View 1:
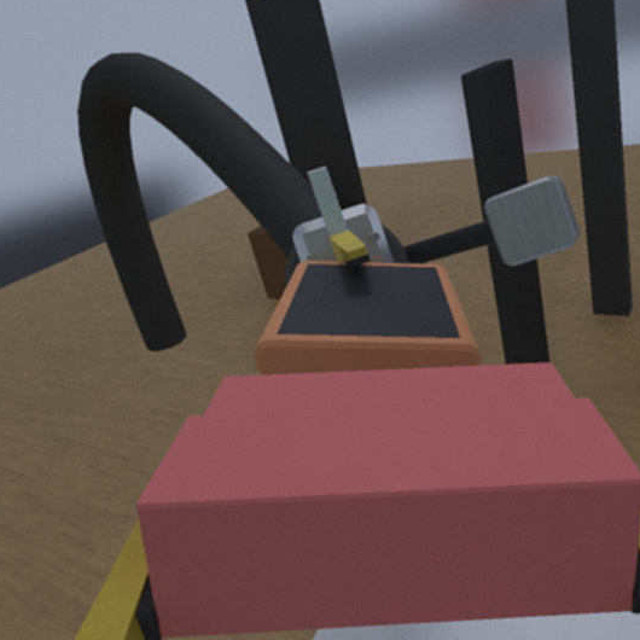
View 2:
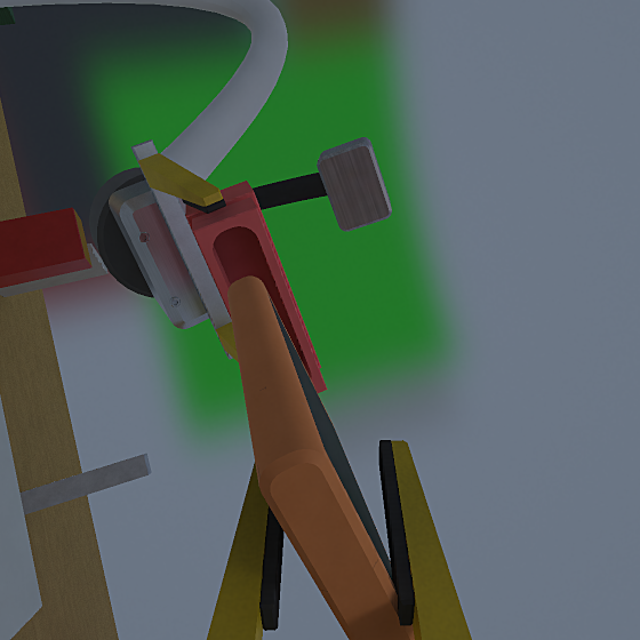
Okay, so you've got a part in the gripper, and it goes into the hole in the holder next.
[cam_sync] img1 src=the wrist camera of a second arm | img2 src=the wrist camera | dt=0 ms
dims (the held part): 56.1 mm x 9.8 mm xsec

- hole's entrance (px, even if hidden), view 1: [391, 412]
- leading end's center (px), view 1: [368, 362]
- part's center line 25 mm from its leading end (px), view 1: [370, 325]
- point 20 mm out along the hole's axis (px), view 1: [389, 369]
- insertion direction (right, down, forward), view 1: [0.04, 0.28, -0.96]
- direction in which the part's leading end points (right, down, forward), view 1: [0.04, 0.27, -0.96]
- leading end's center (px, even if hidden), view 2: [283, 364]
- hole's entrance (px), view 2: [265, 317]
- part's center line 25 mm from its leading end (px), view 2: [299, 411]
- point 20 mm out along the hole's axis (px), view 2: [274, 343]
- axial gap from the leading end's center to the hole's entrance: 24.1 mm
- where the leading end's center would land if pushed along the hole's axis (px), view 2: [271, 330]
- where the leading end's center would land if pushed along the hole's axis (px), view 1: [366, 412]
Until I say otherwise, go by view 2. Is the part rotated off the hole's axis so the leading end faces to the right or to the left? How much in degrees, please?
0°
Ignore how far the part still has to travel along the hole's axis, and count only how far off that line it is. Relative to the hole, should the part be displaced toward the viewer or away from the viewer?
Toward the viewer
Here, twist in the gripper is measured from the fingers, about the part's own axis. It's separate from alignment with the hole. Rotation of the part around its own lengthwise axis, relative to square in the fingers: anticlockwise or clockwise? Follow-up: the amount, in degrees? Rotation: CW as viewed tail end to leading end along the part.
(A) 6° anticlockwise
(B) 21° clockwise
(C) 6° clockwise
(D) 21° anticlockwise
D
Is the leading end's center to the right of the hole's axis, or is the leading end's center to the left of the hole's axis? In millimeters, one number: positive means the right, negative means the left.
0.5
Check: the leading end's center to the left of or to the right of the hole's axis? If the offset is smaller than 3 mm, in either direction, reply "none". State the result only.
none
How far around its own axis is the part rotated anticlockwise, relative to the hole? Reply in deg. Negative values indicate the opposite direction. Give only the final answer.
4
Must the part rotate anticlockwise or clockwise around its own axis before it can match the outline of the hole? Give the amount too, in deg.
4° clockwise
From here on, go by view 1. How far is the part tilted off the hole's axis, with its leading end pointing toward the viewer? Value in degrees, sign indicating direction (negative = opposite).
0
